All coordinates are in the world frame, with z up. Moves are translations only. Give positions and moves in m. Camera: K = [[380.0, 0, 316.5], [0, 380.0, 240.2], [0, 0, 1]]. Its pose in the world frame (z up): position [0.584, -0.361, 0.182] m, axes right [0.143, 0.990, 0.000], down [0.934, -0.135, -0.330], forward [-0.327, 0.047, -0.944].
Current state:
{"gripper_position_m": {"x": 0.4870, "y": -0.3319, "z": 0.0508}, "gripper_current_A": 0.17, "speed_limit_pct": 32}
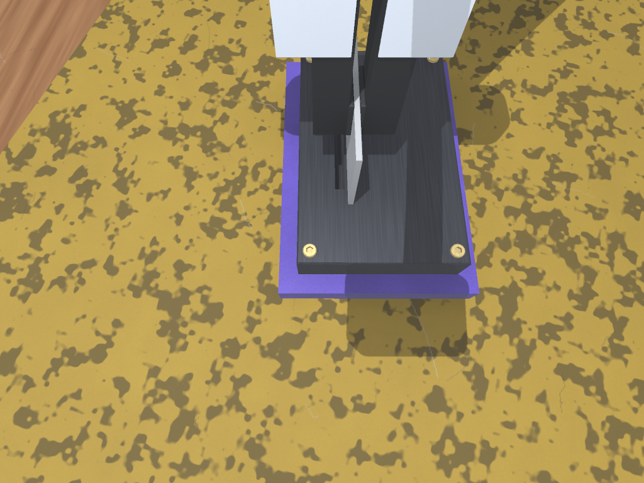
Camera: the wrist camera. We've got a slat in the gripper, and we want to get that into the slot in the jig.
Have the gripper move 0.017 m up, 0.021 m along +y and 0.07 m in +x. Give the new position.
{"x": 0.5570, "y": -0.3109, "z": 0.0678}

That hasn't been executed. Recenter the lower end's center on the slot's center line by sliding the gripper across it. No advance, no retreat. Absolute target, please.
{"x": 0.4780, "y": -0.3351, "z": 0.0508}
